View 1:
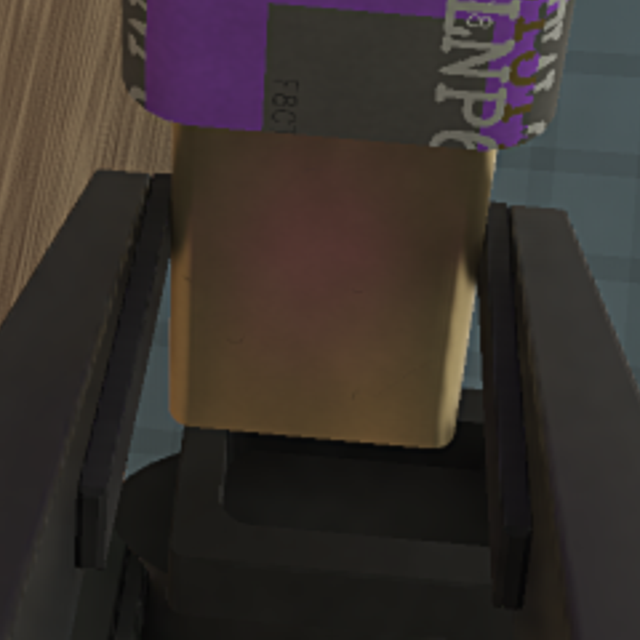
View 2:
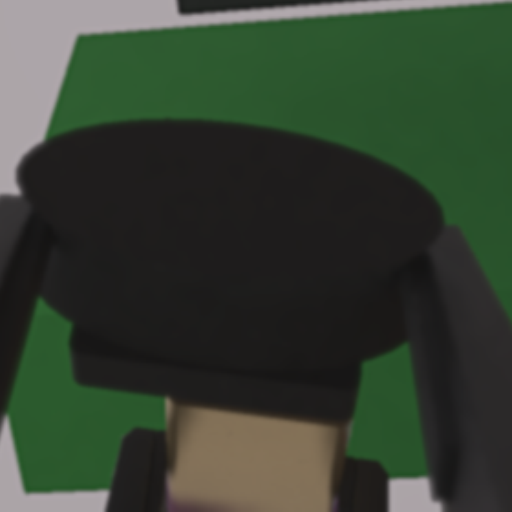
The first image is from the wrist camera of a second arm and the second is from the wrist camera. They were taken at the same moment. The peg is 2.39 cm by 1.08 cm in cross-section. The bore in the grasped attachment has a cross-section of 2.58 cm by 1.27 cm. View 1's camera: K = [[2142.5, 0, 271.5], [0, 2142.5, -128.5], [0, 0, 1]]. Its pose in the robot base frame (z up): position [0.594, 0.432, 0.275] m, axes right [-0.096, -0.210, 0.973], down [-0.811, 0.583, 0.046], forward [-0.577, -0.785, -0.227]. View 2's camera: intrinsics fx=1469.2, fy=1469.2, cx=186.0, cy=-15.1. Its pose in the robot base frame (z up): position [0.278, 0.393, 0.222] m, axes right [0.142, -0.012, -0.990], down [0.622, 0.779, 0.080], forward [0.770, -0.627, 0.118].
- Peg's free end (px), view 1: (314, 384)
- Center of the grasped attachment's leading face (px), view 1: (369, 472)
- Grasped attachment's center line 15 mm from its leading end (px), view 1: (359, 569)
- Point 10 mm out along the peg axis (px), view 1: (308, 455)
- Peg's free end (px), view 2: (262, 376)
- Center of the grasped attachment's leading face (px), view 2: (221, 326)
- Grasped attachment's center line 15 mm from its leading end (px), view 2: (224, 263)
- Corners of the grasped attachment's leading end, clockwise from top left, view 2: (101, 237), (365, 270), (353, 424), (70, 385)
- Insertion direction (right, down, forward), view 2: [0.00, 0.66, 0.75]
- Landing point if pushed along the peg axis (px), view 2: (219, 371)
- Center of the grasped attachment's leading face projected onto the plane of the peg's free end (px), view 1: (379, 389)
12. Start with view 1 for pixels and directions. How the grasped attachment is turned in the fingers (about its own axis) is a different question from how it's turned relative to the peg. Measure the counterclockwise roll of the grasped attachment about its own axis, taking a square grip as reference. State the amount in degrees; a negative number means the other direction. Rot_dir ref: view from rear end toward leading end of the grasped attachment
-4.1
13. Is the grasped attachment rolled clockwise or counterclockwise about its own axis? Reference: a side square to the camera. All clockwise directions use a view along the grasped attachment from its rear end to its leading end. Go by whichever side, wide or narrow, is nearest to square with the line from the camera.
Clockwise
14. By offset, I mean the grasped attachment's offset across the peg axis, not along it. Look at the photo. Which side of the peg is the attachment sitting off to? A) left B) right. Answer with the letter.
B
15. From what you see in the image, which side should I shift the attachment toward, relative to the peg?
The left
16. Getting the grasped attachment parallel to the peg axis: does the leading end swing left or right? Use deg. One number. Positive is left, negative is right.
-0.1
